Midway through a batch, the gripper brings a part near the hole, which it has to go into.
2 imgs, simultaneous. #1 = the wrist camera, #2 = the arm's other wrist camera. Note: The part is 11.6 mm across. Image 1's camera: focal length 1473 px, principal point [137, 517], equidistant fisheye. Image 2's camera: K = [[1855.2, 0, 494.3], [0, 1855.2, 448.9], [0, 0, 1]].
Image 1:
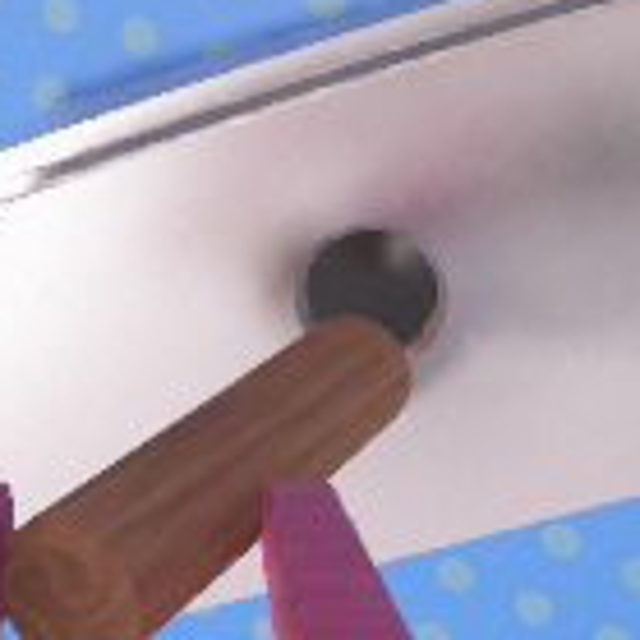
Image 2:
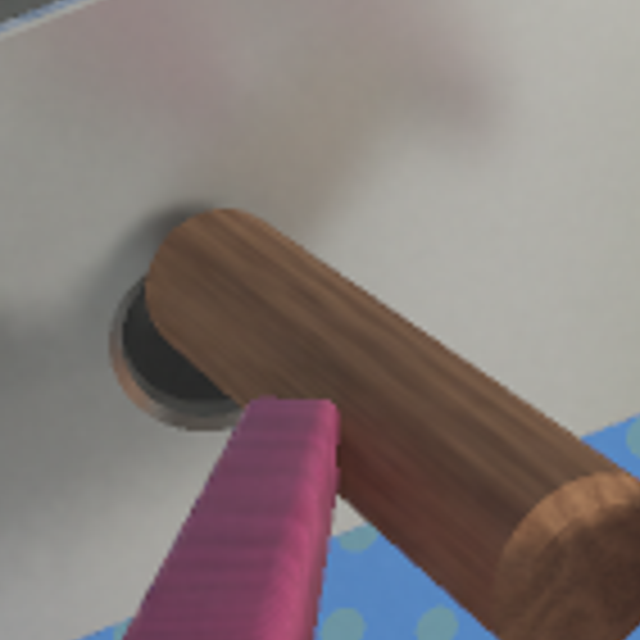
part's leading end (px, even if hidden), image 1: [359, 370]
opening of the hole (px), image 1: [371, 298]
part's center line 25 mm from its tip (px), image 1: [245, 459]
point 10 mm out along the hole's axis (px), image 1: [368, 329]
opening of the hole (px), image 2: [206, 345]
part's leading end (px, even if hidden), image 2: [212, 278]
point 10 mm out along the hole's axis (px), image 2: [211, 395]
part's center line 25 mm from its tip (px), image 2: [359, 394]
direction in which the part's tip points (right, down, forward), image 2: [-0.50, -0.37, 0.78]
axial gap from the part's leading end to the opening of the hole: 2.7 mm
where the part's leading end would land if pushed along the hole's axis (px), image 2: [211, 266]
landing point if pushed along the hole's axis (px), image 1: [360, 360]
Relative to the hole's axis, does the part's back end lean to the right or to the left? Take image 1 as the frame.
left
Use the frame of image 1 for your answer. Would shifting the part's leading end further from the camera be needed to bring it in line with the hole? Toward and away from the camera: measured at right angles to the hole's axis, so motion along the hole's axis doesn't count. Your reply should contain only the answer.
no
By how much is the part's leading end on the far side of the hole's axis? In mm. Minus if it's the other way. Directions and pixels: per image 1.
+6.5
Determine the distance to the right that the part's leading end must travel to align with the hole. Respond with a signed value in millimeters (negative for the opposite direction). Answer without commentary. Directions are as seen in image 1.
+0.4
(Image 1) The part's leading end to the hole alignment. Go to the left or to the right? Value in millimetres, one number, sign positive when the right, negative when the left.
+0.4
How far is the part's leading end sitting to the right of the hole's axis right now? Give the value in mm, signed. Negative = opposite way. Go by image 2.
+1.0
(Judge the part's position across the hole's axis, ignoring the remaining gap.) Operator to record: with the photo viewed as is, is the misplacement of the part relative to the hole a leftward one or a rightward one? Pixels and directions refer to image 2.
Rightward
